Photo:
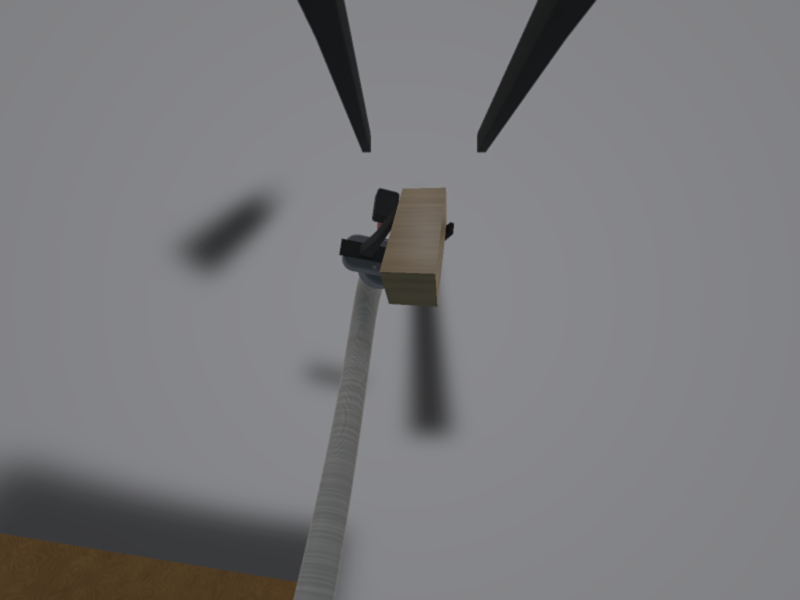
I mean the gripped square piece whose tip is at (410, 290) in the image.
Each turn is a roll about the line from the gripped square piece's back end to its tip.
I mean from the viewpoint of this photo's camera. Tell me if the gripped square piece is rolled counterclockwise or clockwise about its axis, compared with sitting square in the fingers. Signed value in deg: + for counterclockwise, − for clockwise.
25

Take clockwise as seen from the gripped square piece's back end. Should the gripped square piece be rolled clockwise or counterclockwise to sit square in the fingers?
counterclockwise

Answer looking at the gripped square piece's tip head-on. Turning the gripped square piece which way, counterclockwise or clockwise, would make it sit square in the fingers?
clockwise
